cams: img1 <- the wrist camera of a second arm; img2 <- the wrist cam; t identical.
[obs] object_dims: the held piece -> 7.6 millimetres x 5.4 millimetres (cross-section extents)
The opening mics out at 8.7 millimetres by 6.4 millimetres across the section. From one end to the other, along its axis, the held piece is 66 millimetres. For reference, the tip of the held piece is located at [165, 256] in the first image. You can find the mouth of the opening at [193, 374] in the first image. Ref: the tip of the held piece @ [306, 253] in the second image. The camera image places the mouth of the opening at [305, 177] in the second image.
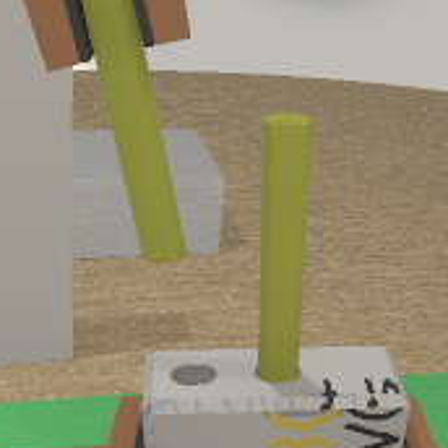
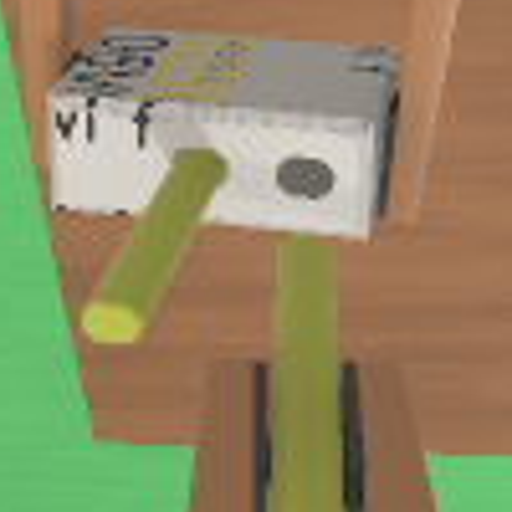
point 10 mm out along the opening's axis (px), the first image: [192, 329]
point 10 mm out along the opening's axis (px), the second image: [294, 205]
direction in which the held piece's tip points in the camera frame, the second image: [0.03, -0.53, 0.85]
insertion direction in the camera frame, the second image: [0.18, -0.52, 0.83]
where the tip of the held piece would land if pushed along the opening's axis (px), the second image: [332, 179]
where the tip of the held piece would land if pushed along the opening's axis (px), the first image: [172, 375]

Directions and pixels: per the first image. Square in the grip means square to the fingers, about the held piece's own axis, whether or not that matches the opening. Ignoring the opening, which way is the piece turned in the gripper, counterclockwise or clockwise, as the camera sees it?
It's turned clockwise in the gripper.

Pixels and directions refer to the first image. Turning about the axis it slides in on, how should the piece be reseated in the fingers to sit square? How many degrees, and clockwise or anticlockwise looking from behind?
18.5 degrees anticlockwise

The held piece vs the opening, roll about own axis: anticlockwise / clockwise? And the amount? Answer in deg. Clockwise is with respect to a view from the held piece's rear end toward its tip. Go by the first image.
clockwise, 17.7°

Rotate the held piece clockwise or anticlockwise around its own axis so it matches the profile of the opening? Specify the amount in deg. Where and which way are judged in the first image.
anticlockwise, 17.7°

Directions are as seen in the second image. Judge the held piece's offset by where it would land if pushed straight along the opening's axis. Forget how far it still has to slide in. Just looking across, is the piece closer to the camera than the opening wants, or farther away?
closer

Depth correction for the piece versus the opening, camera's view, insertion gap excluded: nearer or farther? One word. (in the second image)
farther
